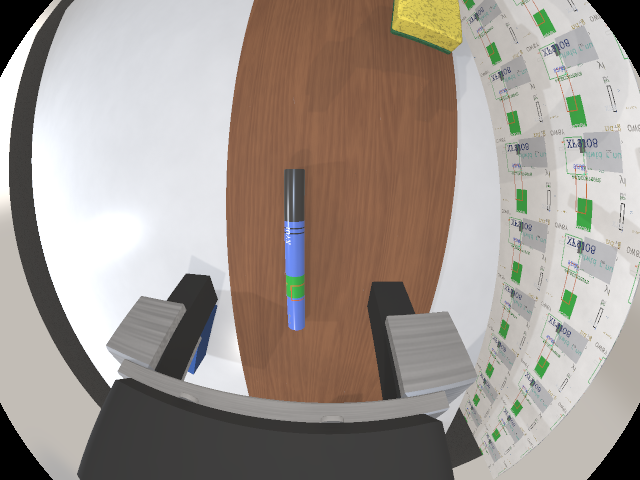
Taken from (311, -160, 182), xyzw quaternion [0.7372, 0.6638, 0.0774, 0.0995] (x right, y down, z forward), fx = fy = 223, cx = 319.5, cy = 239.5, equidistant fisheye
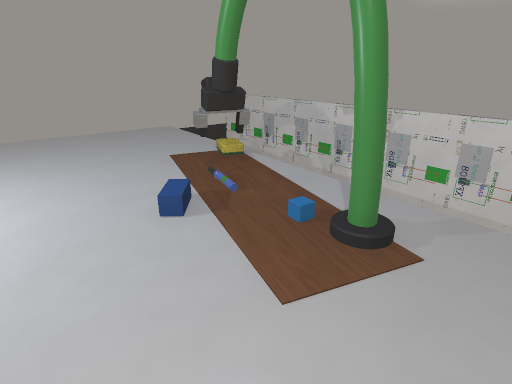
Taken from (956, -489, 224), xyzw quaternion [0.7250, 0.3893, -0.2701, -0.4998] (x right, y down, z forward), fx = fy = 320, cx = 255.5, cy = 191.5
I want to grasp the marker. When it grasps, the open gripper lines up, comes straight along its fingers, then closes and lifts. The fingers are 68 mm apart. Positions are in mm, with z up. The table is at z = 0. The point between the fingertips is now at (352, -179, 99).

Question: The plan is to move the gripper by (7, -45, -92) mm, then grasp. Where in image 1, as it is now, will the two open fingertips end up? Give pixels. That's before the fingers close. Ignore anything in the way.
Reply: (219, 250) and (294, 253)

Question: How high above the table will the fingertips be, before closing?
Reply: 8 mm

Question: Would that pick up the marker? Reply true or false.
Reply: false

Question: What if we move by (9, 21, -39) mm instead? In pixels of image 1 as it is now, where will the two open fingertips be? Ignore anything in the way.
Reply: (278, 269) and (392, 271)
